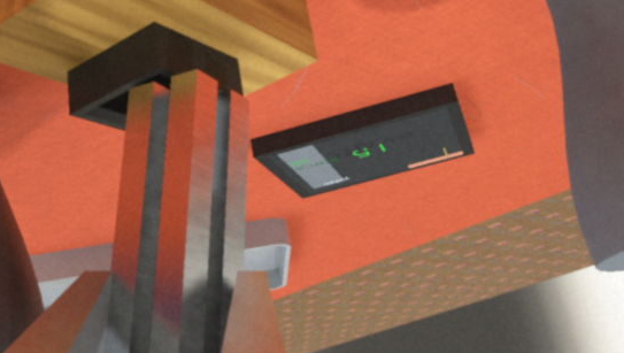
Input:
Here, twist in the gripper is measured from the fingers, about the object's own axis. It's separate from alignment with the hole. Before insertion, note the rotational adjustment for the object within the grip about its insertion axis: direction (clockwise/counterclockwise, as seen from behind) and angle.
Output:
Clockwise, 31°
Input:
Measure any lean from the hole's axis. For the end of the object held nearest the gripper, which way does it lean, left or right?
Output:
left
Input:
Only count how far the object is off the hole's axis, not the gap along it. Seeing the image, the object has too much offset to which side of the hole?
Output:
The right
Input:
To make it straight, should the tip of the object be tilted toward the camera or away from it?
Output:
The tip should be tilted 2° away from the camera.
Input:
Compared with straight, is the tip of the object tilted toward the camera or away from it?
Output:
The tip is tilted 2° toward the camera.
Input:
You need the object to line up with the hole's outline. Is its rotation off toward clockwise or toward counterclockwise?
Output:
It's off toward clockwise.
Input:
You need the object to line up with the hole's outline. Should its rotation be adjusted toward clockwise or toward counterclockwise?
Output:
It should be adjusted toward counterclockwise.
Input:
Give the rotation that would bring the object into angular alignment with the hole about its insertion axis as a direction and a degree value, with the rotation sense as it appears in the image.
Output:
anticlockwise 4 deg
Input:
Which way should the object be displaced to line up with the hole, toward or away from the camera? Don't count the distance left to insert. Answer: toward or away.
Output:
away
